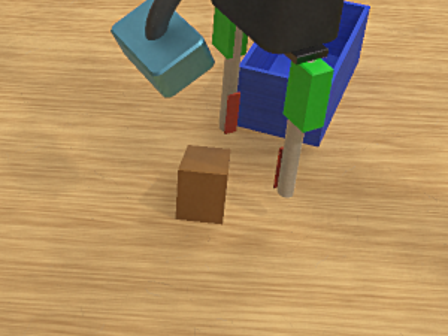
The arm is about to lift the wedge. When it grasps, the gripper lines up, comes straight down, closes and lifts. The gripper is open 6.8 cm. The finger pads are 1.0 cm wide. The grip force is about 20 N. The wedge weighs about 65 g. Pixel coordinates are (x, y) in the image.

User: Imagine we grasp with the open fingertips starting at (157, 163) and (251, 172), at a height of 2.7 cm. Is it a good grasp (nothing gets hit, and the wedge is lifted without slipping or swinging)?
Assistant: Yes.
